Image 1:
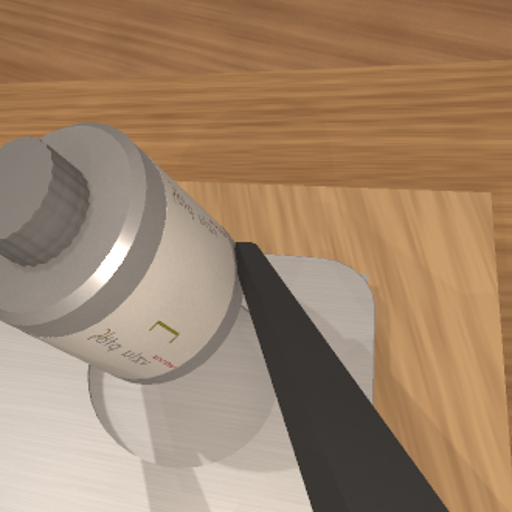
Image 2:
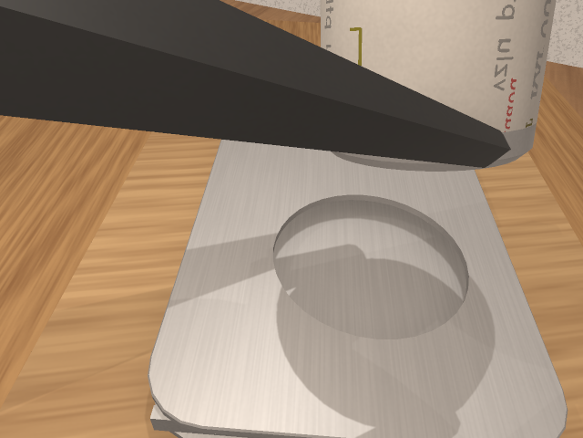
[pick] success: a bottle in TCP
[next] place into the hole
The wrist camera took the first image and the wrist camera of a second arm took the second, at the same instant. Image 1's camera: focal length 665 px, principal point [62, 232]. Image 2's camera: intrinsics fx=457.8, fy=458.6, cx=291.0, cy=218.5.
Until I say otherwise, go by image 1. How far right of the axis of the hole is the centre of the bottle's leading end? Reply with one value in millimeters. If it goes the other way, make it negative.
2.3

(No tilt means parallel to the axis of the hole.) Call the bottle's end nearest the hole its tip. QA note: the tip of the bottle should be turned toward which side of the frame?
Left

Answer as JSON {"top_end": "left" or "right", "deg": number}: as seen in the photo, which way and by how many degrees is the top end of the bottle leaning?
{"top_end": "left", "deg": 21}

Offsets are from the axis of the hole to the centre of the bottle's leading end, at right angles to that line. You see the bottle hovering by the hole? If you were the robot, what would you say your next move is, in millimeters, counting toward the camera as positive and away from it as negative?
+5.9 mm
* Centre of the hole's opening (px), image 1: [179, 370]
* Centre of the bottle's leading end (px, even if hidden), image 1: [161, 296]
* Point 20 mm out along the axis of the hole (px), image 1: [169, 344]
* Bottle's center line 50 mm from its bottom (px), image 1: [39, 211]
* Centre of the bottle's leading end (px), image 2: [421, 147]
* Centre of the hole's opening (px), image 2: [369, 255]
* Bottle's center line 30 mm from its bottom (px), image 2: [430, 8]
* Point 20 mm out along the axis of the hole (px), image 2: [381, 203]
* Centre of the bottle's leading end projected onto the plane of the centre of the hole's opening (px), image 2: [390, 255]
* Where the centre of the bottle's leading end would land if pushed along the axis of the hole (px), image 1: [180, 350]

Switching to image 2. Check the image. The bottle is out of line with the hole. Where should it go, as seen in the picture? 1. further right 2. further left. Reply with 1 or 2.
2

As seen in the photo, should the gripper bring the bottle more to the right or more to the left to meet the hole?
It should bring it more to the left.

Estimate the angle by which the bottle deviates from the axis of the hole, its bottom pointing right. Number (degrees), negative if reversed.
11
